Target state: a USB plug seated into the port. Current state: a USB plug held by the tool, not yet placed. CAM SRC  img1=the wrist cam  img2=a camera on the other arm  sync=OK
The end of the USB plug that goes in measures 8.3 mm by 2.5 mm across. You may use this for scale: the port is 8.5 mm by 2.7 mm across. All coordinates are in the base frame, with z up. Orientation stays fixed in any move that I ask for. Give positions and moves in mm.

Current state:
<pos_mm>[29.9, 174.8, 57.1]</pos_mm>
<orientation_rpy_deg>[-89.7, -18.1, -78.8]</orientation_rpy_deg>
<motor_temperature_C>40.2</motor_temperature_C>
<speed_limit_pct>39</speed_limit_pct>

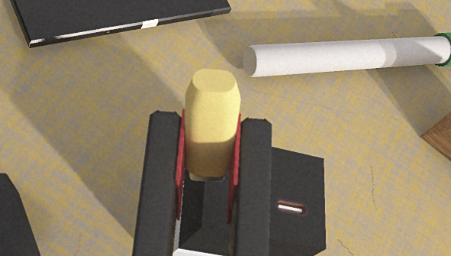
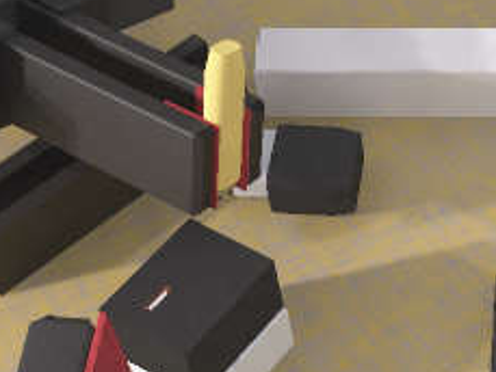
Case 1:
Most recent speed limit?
39%
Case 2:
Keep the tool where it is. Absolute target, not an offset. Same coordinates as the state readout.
[29.9, 174.8, 57.1]
